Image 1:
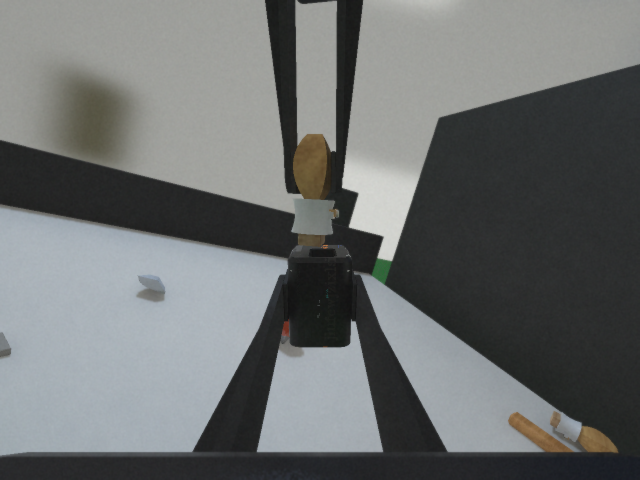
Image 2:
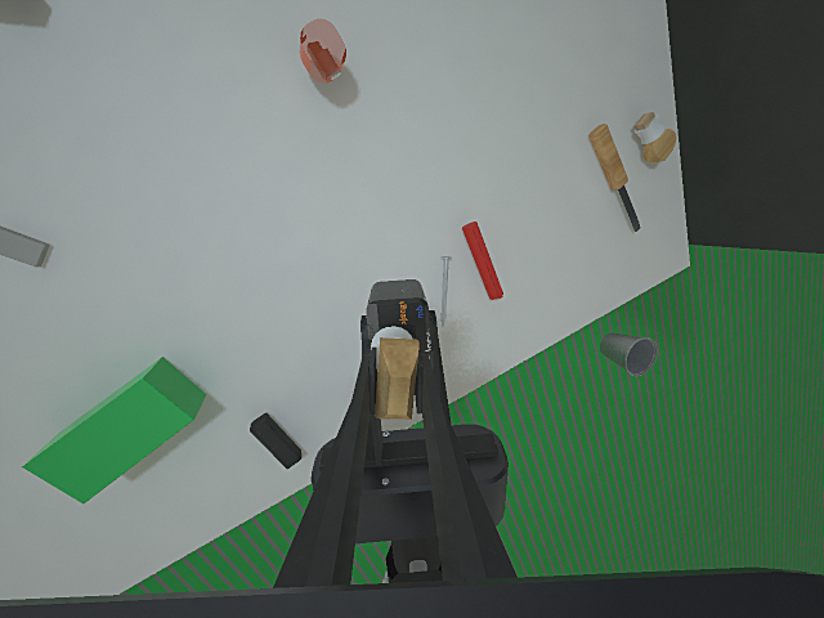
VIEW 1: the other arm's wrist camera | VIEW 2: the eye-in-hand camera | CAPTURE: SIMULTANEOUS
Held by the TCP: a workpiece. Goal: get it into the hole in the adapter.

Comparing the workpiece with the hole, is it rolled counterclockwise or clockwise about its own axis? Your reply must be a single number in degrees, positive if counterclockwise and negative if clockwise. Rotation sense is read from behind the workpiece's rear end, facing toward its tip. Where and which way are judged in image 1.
-9
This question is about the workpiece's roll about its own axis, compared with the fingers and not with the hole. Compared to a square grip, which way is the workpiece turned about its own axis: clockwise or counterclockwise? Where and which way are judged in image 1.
clockwise
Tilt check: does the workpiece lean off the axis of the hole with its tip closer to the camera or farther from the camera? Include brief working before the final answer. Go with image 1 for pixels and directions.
If it were straight, the workpiece would be seen about 79° from end-on
It's seen about 82° from end-on
Its rear end leans 82 - 79 = 3° farther from the camera, so its tip points closer to the camera
Answer: closer
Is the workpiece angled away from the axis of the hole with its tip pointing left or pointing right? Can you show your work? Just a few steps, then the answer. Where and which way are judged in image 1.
Tip at (311, 243)
50 mm back along its center line: (316, 148)
If it were straight, that would be at (311, 147)
The difference has a component of 5.5 px right
At about 1.95 px/mm, that's 5.5 / 1.95 = 2.8 mm
Its rear end leans asin(2.8 / 50) = 3° that way, so its tip points left
Answer: left
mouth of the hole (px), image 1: (322, 252)
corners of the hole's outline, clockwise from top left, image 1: (311, 248), (333, 248), (335, 256), (309, 256)
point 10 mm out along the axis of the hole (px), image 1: (322, 234)
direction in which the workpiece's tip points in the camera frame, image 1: [-0.06, 0.99, 0.13]
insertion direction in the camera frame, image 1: [0.00, 0.98, 0.17]
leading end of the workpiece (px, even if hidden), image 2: (391, 345)
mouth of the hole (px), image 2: (402, 341)
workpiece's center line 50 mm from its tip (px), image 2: (397, 389)
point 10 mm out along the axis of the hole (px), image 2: (403, 349)
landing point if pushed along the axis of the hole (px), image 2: (391, 342)
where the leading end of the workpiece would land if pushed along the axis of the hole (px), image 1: (312, 252)
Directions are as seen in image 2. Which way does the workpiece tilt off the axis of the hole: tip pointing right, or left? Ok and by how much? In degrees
left, 3 deg
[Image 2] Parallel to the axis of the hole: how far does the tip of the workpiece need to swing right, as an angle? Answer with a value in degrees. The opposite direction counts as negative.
3
